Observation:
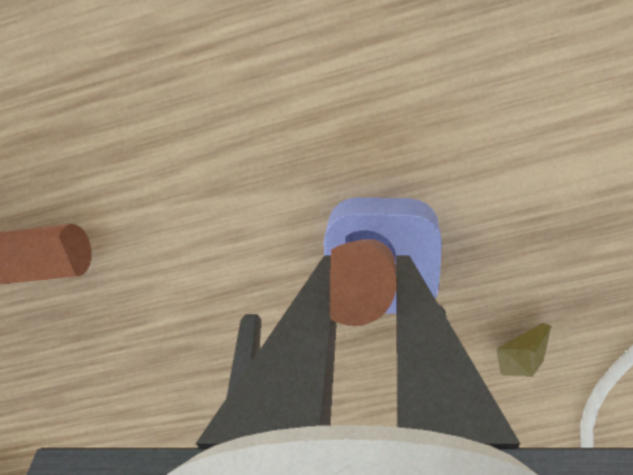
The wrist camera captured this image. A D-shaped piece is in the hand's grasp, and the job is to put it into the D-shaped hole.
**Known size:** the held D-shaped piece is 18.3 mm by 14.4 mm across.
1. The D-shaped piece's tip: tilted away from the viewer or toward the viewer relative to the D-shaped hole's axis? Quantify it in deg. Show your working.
Tip at (368, 266)
50 mm back along its center line: (358, 279)
If it were straight, that would be at (360, 363)
The difference has a component of 72.3 px toward the viewer
At about 3.41 px/mm, that's 72.3 / 3.41 = 21.2 mm
Its back end leans asin(21.2 / 50) = 25° that way, so its tip points away from the viewer
Final answer: 25 deg away
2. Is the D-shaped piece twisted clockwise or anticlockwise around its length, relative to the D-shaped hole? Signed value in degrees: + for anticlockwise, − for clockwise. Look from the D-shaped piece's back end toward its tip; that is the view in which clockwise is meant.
1
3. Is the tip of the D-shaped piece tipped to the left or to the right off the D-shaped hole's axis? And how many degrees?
3 deg right
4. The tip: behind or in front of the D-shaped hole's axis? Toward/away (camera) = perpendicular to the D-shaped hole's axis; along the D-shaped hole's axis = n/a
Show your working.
Tip at (368, 266), D-shaped hole at (365, 258)
Gap along the axis ≈ 4.1 mm
Pushed straight in, it lands at (368, 261)
Its miss has a component of 2.3 px away from the viewer
Scale that way ≈ 2.62 px/mm
Offset = 2.3 / 2.62 = 0.9 mm
Final answer: Behind
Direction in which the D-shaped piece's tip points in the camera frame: [0.01, -0.03, 1.00]
